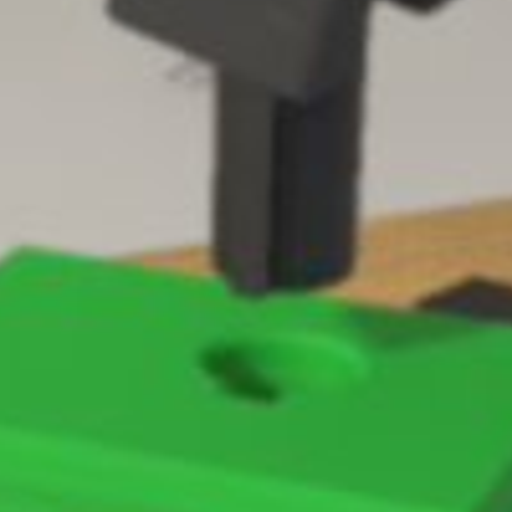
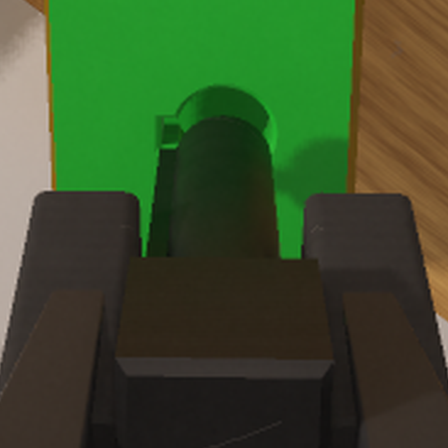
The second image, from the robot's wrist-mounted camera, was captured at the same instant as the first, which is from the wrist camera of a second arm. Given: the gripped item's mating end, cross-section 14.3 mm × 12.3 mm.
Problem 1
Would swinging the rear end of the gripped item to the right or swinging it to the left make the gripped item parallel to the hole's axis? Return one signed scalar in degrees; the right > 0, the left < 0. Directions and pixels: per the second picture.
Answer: 0
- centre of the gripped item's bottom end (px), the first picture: (282, 269)
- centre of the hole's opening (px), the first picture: (282, 361)
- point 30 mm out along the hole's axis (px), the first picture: (296, 4)
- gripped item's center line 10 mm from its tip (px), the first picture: (287, 151)
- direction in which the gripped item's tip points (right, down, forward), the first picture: [-0.04, 0.87, 0.50]
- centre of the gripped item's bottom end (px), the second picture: (223, 158)
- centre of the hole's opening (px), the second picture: (223, 134)
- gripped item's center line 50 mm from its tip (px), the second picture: (223, 416)
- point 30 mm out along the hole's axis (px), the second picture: (225, 247)
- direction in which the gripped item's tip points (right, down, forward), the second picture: [0.02, -0.30, 0.95]
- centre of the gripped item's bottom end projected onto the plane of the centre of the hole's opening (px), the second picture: (223, 132)
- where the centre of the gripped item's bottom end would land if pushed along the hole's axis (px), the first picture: (279, 361)

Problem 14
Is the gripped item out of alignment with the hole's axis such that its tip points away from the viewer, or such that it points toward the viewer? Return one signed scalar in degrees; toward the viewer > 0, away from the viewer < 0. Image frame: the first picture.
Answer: 0
